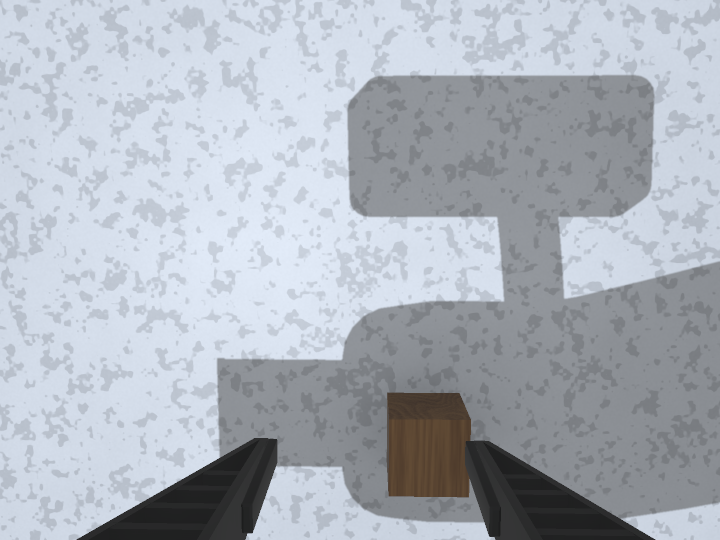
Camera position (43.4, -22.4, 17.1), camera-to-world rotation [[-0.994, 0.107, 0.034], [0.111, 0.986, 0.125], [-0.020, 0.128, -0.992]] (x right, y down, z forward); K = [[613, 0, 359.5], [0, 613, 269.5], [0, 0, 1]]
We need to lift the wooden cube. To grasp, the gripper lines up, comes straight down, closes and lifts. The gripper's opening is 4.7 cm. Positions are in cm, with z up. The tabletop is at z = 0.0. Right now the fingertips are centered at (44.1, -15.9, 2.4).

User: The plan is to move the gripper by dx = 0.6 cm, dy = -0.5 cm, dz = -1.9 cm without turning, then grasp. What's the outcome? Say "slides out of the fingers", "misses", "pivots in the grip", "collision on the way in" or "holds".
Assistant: collision on the way in

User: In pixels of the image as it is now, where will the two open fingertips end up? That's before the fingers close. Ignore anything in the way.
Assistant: (263, 409) and (430, 410)

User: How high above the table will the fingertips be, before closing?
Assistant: 0.5 cm
